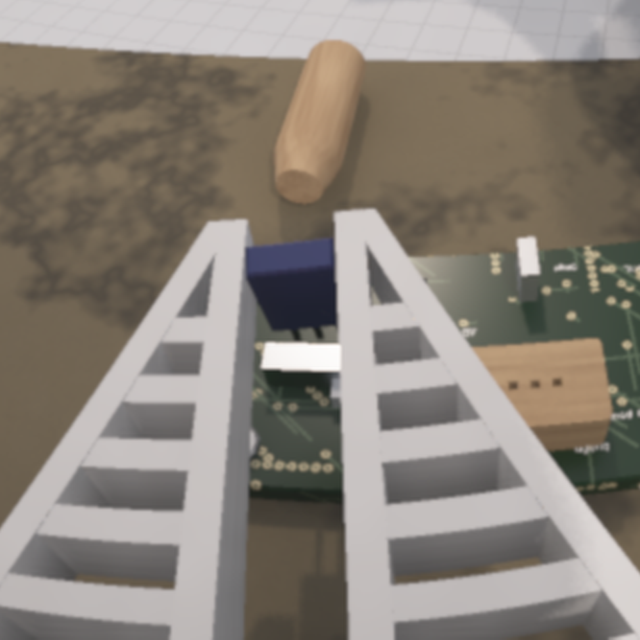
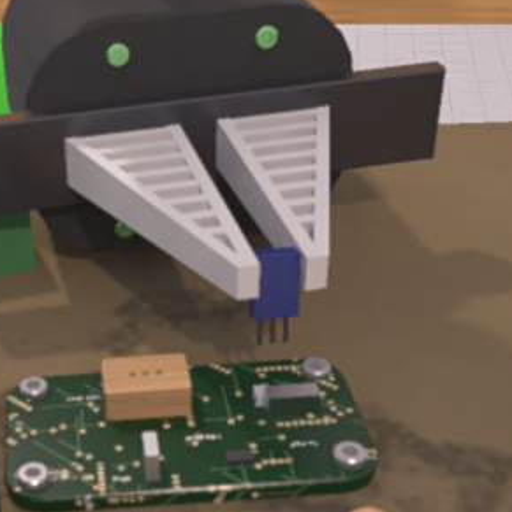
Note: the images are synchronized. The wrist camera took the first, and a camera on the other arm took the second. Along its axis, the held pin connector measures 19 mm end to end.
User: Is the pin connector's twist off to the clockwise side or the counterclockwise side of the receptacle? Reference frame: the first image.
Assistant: counterclockwise
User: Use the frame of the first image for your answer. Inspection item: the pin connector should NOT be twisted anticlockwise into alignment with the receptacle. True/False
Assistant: True
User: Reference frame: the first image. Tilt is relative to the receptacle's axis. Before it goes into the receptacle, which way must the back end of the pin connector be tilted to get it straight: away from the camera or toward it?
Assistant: The back end must be tilted 10° away from the camera.
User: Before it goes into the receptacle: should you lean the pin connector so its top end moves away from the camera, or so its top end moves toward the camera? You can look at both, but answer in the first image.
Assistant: away
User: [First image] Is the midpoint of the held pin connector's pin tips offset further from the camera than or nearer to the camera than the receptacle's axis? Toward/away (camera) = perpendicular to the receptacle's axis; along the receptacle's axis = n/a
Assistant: Further
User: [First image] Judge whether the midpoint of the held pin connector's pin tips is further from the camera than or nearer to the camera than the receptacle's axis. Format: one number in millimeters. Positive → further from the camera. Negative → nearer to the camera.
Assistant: 4.2
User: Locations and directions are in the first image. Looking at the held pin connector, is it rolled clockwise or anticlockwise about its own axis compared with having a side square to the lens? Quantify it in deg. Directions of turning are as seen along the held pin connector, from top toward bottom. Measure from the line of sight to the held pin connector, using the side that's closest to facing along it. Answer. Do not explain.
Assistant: 17° clockwise
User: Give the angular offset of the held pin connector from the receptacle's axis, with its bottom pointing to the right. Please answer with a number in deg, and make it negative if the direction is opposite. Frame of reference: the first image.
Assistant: 2
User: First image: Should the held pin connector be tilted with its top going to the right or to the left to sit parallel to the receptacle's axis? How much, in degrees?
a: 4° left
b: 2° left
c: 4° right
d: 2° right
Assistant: d
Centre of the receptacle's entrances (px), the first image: (535, 383)
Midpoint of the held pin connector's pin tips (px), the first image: (320, 336)
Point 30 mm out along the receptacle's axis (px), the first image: (553, 210)
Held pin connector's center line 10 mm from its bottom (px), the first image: (304, 297)
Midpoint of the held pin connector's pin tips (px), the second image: (272, 343)
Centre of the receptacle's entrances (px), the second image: (145, 373)
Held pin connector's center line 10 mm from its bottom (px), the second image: (274, 294)
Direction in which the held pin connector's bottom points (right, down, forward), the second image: [0.05, 0.91, 0.40]
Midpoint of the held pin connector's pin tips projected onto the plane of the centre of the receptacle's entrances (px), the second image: (270, 372)
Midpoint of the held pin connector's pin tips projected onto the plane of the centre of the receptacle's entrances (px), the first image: (327, 369)
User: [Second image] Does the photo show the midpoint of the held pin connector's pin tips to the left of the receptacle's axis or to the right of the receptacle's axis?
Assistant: Right
